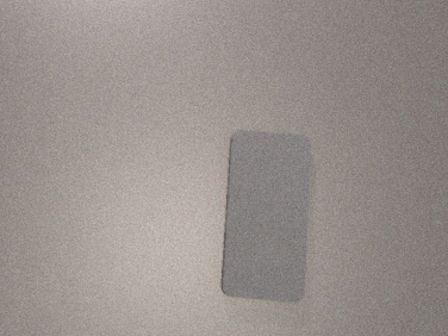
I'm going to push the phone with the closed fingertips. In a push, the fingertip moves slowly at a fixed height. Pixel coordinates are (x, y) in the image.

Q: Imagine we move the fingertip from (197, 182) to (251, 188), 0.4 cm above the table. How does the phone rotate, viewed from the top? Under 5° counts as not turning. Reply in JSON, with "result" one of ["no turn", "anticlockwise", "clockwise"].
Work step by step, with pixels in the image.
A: In the image, it goes mostly right.
The center of mass is at (266, 214).
The push's line passes above the center of mass.
Pushing right, above the center of mass, turns it clockwise.
Answer: {"result": "clockwise"}
